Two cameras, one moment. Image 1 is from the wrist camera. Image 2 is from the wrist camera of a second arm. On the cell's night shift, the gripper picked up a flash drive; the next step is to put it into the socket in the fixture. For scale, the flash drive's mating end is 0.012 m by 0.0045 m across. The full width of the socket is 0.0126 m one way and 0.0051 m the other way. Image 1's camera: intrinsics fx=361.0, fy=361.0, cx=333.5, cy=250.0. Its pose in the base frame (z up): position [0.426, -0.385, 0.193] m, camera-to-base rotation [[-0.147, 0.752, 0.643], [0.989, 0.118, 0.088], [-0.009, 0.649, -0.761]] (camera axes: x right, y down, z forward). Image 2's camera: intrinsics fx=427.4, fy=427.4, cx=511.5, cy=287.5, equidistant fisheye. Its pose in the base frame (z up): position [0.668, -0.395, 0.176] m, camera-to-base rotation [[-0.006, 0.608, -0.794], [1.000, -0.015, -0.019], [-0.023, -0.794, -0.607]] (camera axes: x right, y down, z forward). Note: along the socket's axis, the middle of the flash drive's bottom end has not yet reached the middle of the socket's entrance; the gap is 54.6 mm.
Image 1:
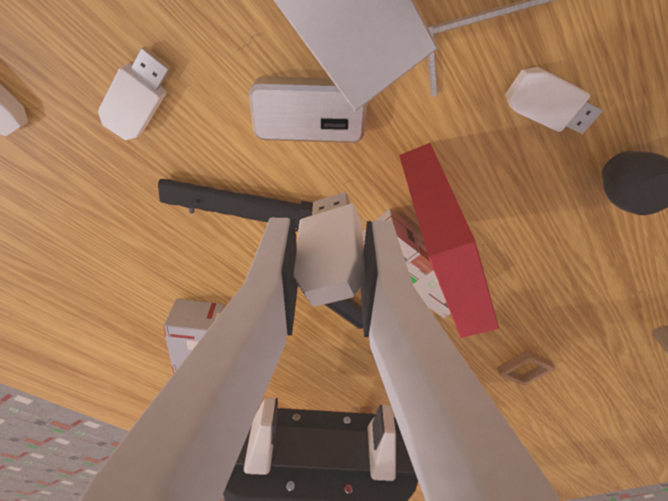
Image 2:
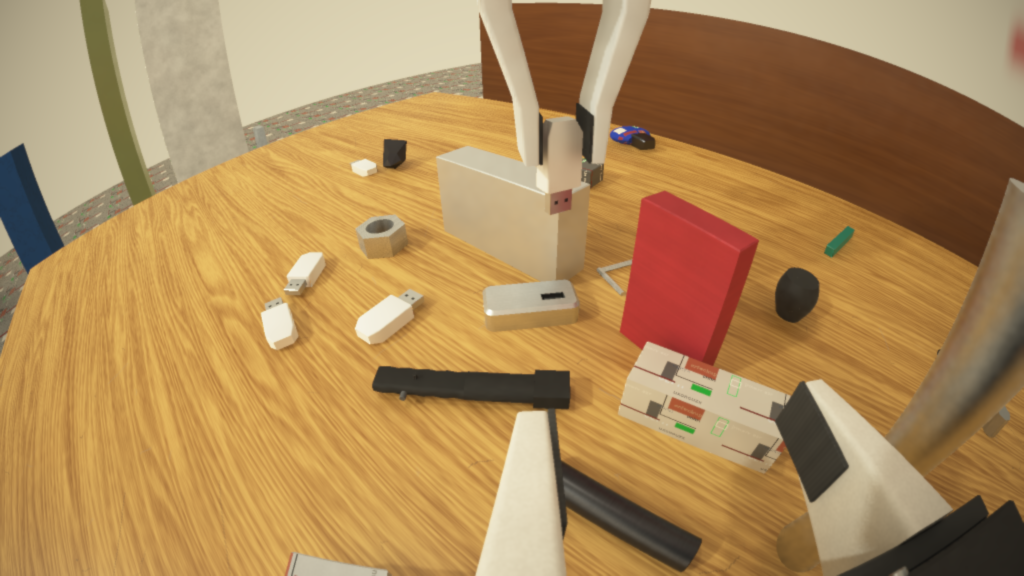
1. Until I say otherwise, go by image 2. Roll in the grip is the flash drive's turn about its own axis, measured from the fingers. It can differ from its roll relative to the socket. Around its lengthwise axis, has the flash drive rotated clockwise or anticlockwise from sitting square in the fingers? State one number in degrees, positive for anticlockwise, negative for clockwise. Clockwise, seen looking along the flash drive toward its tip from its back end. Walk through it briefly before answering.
Across its tip, its midline runs from [547, 213] to [568, 207]
Square in the fingers, that would run from [545, 211] to [570, 209]
So it's rolled about 22° anticlockwise
=> 22

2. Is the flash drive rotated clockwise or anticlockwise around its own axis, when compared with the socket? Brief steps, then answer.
Across its tip, its midline runs from [547, 213] to [568, 207]
Matched to the socket, that would run from [545, 211] to [570, 209]
So it's rolled about 22° anticlockwise
=> Anticlockwise

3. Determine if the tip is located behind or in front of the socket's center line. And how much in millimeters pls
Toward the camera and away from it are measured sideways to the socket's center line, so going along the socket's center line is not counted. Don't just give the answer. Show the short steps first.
Image 2: tip at [558, 210], socket at [552, 296]
Image 1: tip at [331, 201], socket at [334, 124]
Let g be the gap along the axis, d the offset away from image 2's camera, and s the offset to the right in image 2
s ≈ 0.9 mm
In image 2 it looks 39.0 mm out along the axis: 0.78 g + 0.62 d = 39.0
In image 1 it looks 25.3 mm out along the axis: 0.36 g - 0.91 d + 0.21 s = 25.3
Solving: g = 54.7 mm, d = -5.9 mm
=> In front, 5.9 mm
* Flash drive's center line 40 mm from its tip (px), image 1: [329, 285]
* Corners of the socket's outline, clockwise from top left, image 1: [320, 117], [348, 118], [348, 130], [320, 129]
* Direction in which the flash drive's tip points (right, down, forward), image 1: [0.01, -0.65, 0.76]
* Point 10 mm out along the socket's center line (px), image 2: [553, 281]
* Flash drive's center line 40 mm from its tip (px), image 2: [560, 126]
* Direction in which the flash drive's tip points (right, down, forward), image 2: [0.02, 0.79, 0.61]
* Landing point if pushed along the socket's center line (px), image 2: [554, 303]
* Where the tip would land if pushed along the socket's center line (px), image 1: [333, 136]

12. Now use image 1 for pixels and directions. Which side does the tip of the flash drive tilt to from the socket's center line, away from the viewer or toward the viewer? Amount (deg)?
0°
